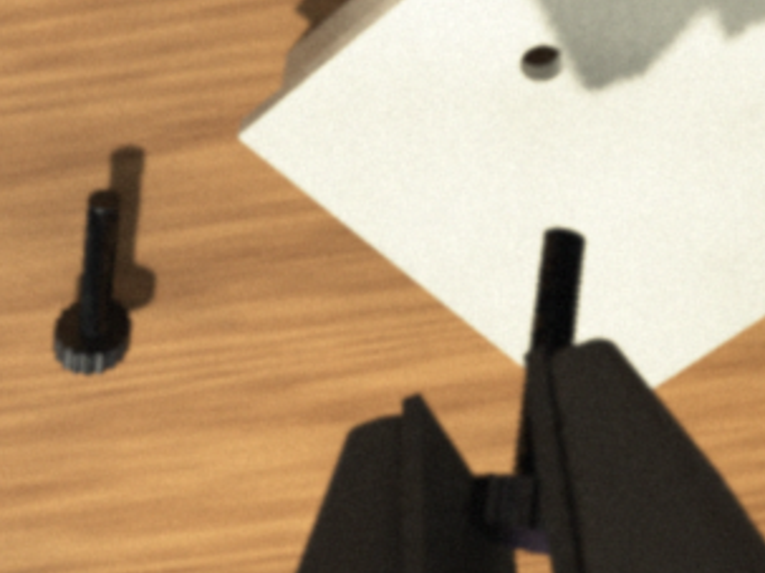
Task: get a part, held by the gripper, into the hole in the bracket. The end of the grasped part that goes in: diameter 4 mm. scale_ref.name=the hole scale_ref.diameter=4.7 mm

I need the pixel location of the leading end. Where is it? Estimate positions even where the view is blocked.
[565, 235]
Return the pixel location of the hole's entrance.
[541, 63]
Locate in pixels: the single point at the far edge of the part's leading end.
[570, 245]
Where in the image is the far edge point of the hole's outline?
[545, 82]
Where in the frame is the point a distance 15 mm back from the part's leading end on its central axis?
[543, 419]
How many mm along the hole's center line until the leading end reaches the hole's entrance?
20 mm
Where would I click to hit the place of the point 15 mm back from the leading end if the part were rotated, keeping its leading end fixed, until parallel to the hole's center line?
[594, 378]
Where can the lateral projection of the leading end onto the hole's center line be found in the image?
[571, 195]
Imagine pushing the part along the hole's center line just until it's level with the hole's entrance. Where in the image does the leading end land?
[536, 99]
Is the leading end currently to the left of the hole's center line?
yes
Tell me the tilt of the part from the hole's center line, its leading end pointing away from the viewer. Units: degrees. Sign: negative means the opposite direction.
-23
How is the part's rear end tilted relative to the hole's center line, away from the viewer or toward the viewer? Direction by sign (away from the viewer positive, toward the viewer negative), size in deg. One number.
23
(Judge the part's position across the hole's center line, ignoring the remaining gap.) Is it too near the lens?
No
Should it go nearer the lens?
Yes
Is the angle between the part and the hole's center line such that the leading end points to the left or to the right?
right
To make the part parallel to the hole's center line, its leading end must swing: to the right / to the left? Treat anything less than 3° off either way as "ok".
left
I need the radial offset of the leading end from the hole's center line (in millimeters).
4
